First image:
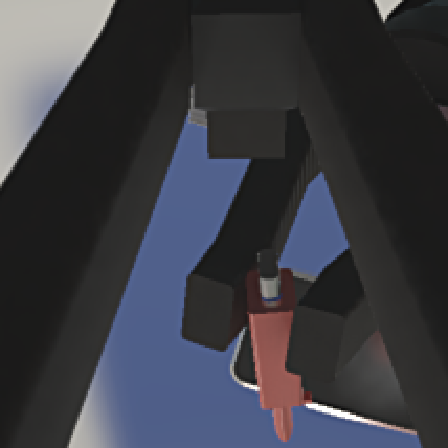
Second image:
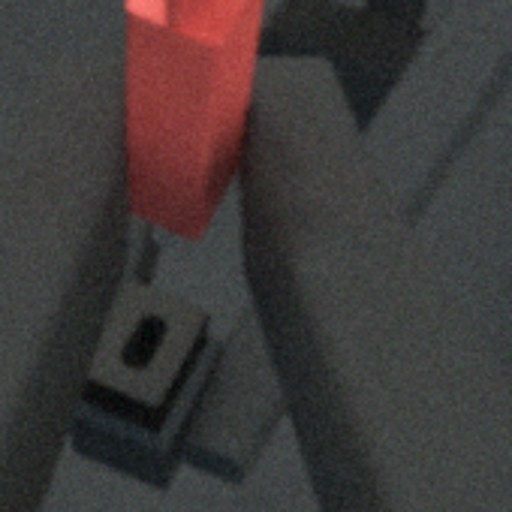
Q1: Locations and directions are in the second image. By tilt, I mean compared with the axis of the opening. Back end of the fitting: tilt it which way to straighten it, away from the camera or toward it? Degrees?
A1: Away from the camera, 6°

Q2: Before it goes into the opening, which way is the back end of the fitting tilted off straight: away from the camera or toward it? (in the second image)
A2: The back end is tilted 6° toward the camera.

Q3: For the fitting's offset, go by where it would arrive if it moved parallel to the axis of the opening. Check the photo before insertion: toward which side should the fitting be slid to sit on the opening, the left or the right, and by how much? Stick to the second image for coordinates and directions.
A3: The left, 4.0 mm

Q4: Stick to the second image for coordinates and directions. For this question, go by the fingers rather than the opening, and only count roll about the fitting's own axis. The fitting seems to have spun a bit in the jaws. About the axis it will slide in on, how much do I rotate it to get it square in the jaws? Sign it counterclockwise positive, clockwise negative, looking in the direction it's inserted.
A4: 26°

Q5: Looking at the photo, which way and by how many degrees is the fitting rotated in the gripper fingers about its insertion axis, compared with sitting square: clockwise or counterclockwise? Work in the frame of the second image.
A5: clockwise, 26°

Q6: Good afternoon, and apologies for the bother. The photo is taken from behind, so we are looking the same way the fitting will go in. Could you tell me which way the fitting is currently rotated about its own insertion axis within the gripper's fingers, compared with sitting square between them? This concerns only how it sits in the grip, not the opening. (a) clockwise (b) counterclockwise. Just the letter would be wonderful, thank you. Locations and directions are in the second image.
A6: a

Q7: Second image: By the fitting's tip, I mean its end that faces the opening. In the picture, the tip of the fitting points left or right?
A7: left
